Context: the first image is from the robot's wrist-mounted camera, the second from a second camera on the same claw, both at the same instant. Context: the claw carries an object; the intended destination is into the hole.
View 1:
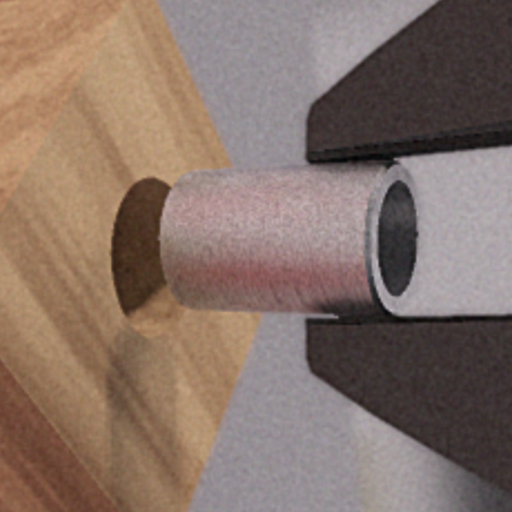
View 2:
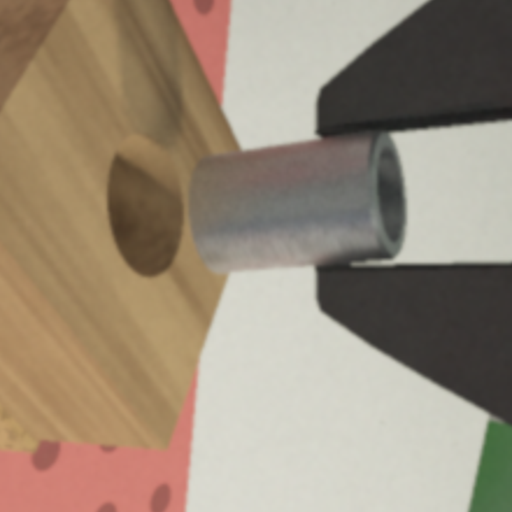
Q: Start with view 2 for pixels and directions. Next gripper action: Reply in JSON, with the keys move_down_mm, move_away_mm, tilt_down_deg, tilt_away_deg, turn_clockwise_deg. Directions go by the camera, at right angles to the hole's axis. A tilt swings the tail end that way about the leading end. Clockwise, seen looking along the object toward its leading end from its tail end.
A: {"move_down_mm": -1.9, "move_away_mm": -4.0, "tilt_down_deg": 2, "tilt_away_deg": -2, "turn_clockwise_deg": 0}
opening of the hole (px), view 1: (155, 258)
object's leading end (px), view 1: (197, 240)
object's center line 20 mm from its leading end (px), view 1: (368, 239)
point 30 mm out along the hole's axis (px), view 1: (402, 249)
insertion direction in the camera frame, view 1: [-0.83, -0.02, 0.56]
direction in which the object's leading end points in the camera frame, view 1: [-0.81, -0.06, 0.58]
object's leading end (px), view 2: (216, 214)
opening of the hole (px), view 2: (147, 205)
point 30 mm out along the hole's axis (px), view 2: (369, 185)
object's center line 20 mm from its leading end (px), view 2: (365, 197)
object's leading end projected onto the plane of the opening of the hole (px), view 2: (164, 218)
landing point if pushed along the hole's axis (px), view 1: (136, 243)

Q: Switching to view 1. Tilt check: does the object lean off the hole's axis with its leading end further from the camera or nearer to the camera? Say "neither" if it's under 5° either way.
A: neither

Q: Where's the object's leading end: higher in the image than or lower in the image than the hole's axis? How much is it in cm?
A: higher, 0.18 cm

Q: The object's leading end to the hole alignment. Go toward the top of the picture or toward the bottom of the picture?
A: down
